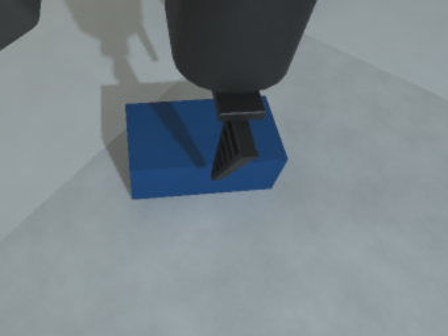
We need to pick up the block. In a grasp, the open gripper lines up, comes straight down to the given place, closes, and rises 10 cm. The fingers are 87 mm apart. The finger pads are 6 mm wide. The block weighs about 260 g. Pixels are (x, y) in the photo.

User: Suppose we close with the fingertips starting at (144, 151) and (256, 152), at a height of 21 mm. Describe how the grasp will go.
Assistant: A finger hits the block on the way in.
